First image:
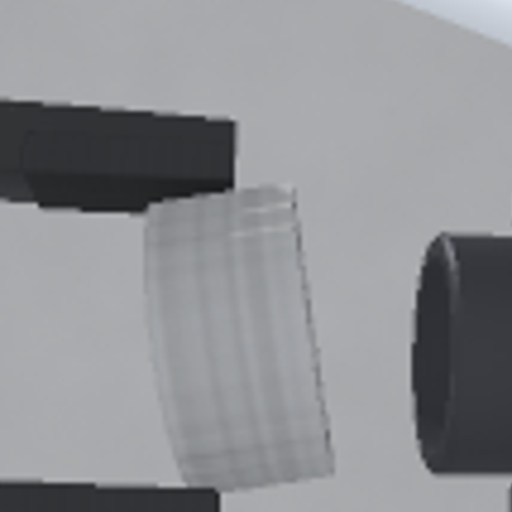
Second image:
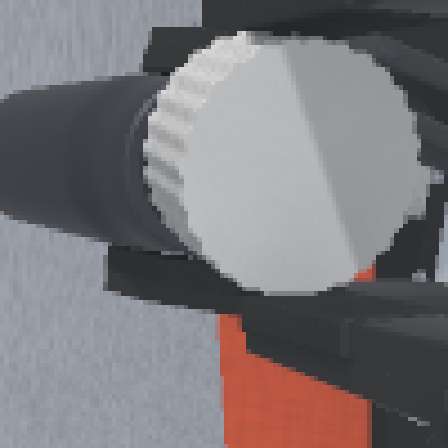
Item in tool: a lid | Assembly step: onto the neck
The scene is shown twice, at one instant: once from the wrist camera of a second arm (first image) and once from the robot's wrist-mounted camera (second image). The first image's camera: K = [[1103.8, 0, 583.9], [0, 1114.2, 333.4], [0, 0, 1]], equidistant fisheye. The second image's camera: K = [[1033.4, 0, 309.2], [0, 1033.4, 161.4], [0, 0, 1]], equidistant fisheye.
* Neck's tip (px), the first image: (431, 354)
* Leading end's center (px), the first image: (311, 329)
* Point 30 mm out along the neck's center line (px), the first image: (240, 349)
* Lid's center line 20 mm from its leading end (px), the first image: (185, 348)
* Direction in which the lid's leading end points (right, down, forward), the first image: [0.96, -0.15, 0.22]
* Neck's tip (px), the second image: (210, 165)
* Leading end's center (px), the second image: (258, 149)
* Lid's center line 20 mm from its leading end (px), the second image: (302, 168)
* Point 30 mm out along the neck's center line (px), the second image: (287, 169)
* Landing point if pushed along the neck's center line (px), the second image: (212, 148)
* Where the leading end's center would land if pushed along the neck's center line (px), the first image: (431, 332)
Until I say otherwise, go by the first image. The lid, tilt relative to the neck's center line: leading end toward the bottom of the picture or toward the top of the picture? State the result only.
Up
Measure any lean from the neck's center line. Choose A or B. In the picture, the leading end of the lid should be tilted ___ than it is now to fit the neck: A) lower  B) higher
A
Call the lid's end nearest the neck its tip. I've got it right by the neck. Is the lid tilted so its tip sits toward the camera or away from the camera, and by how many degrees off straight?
Tip toward the camera, 6°
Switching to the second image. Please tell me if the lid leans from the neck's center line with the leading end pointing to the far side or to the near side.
Far side
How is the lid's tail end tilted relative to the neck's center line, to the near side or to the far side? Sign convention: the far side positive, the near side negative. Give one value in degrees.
-7
